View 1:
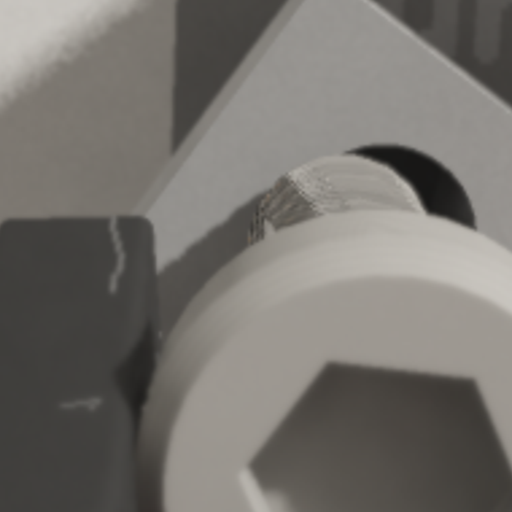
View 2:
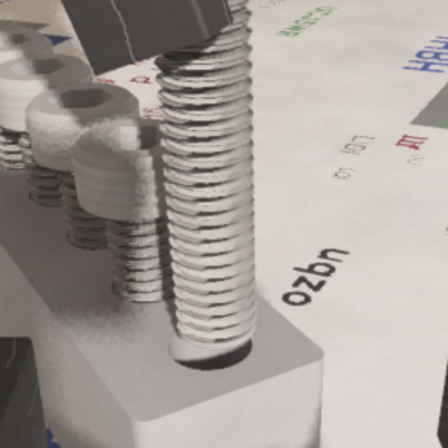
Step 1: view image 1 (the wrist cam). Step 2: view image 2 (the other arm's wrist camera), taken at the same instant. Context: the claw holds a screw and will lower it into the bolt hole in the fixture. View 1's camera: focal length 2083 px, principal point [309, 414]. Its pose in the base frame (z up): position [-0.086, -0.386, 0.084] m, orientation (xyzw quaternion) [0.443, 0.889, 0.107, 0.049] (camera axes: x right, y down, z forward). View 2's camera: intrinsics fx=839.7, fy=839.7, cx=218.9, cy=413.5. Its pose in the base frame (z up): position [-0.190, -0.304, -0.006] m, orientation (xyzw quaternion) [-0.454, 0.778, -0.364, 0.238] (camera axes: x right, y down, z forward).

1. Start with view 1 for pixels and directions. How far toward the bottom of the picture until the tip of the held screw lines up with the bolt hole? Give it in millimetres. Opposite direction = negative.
-0.3
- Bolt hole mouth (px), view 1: [383, 237]
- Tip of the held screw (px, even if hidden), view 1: [340, 243]
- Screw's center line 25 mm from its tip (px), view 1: [349, 293]
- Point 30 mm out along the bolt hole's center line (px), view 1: [400, 299]
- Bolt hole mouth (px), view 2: [210, 346]
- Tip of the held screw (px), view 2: [216, 328]
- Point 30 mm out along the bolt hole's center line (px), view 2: [201, 200]
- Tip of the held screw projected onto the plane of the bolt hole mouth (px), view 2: [217, 335]
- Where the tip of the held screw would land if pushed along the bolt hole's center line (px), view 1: [340, 240]

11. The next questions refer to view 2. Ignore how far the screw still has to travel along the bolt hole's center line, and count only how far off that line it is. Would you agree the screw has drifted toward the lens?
No

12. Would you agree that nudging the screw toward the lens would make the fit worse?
No
